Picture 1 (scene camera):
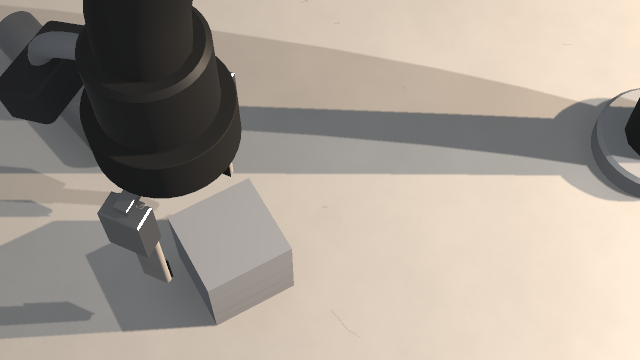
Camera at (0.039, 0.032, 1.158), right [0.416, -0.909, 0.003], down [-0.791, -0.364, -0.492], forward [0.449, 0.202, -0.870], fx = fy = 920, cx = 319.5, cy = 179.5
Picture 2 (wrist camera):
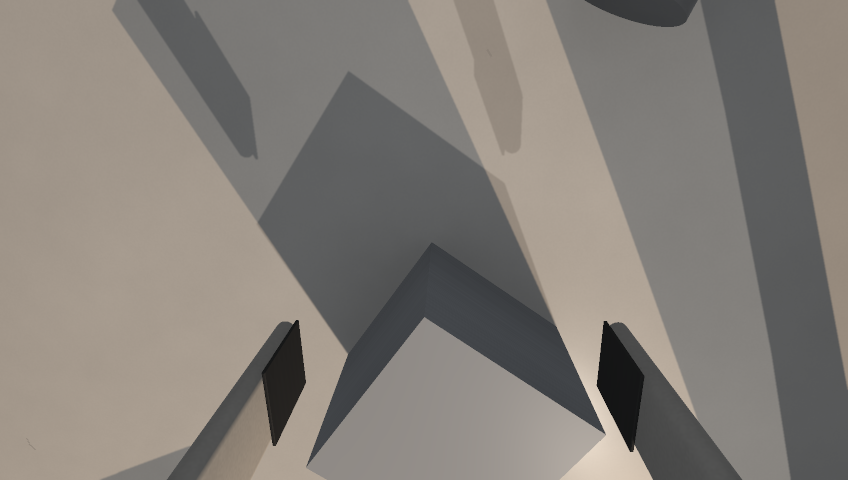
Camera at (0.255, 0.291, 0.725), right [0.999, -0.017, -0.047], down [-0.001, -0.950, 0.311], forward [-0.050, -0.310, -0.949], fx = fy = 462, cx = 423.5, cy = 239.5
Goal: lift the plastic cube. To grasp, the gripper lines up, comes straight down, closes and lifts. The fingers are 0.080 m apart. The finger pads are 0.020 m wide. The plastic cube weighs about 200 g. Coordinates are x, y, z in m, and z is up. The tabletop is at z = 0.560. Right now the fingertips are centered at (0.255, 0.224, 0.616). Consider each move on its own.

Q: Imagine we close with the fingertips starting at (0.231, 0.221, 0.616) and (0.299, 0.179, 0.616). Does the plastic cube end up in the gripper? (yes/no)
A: yes

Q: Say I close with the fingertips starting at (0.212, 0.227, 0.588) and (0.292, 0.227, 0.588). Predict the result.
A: It slips out as the fingers close.

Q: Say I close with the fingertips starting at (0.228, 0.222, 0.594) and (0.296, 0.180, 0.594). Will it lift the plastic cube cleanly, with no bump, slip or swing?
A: Yes.

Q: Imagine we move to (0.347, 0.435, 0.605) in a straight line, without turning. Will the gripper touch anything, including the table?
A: No.

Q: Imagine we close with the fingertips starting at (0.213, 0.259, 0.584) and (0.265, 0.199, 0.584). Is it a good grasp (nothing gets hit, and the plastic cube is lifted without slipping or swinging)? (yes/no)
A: no

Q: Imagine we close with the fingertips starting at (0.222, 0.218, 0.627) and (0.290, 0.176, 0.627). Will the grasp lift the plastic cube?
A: No.

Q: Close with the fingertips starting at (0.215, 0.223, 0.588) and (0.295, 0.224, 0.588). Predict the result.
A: It slips out as the fingers close.

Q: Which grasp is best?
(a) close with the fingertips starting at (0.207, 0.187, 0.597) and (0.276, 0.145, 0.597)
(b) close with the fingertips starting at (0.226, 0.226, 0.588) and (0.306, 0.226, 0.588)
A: (a)

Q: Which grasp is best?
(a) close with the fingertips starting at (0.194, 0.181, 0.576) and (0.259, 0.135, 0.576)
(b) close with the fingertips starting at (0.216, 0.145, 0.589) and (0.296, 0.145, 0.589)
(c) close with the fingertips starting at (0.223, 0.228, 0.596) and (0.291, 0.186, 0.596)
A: (c)

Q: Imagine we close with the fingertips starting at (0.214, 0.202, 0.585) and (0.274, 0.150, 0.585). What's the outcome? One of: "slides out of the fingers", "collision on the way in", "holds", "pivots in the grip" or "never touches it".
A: holds

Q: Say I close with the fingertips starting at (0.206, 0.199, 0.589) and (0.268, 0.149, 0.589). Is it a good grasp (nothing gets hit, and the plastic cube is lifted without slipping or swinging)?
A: Yes.

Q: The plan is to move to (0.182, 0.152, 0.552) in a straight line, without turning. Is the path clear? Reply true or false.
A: false
